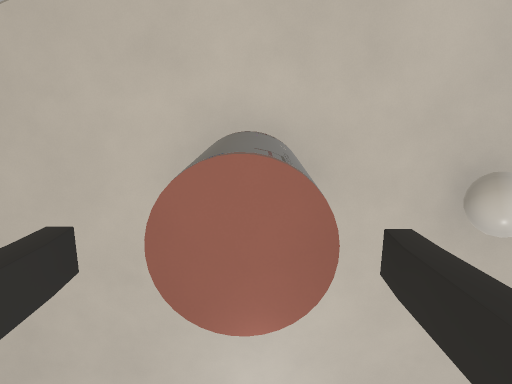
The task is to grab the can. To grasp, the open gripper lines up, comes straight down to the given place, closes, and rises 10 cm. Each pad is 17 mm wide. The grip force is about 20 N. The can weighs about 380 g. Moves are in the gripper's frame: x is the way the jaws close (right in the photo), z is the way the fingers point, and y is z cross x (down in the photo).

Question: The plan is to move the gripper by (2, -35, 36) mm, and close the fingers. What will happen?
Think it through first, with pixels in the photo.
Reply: Open fingertips: (113, 140) and (365, 142)
Their height above the table: 82 mm
Way in: clear.
The fingers overlap it by 28 mm from their tips.
They meet a corner or a slope.
That's too steep for friction to hold.
Answer: It slips out as the fingers close.

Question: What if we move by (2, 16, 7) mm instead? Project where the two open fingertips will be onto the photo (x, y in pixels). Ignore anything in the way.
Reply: (95, 281) and (378, 284)

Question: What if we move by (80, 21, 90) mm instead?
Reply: (284, 224) and (462, 226)
